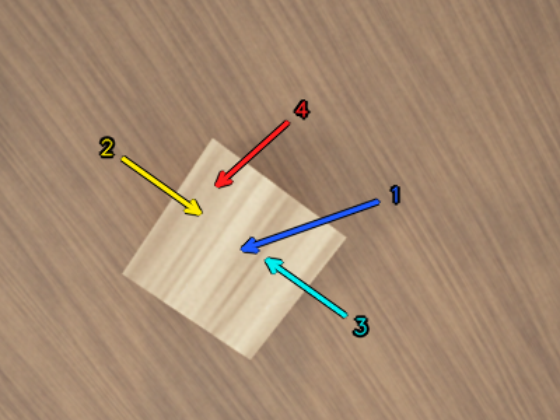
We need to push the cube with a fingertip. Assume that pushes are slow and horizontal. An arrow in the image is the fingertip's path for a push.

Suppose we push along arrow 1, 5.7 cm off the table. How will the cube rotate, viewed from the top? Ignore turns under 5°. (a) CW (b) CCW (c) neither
a
